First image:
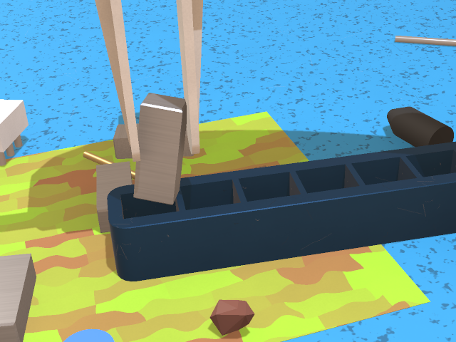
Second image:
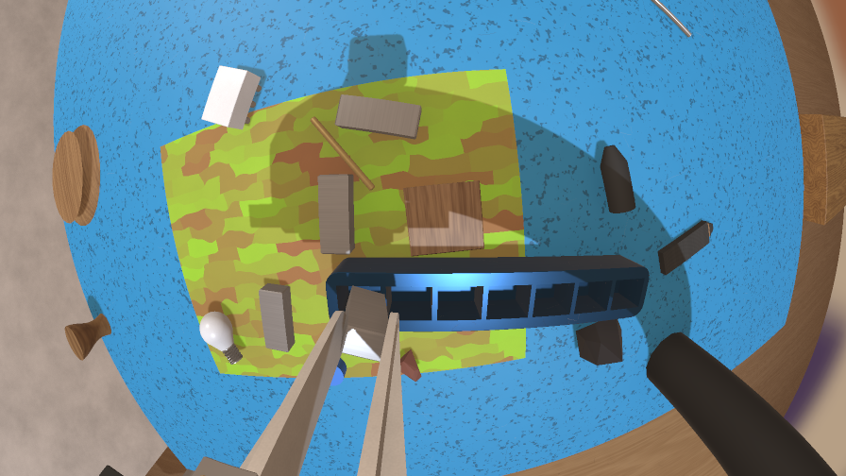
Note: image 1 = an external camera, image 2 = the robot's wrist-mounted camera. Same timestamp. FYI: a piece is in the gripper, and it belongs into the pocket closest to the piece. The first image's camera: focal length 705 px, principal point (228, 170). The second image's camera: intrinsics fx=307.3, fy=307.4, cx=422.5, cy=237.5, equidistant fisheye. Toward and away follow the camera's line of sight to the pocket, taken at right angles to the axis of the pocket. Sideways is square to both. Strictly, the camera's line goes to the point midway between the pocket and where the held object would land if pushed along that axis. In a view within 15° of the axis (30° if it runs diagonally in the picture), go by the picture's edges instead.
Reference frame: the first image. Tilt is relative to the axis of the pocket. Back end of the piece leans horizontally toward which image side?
Right
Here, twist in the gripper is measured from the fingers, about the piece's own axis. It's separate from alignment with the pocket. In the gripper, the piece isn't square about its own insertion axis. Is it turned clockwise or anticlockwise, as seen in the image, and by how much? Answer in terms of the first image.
clockwise, 19°
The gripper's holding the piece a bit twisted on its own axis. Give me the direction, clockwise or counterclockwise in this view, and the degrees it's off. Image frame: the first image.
Clockwise, 19°
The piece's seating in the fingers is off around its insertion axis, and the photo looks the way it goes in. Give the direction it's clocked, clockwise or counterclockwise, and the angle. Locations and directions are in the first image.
clockwise, 19°
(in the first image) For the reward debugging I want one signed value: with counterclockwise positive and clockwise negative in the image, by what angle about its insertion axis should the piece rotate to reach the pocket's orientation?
19°
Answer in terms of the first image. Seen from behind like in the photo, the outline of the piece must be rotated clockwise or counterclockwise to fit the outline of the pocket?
counterclockwise
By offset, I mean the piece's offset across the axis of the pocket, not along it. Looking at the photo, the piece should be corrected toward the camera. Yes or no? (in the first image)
Yes
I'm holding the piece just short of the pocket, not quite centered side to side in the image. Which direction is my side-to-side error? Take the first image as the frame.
Rightward.
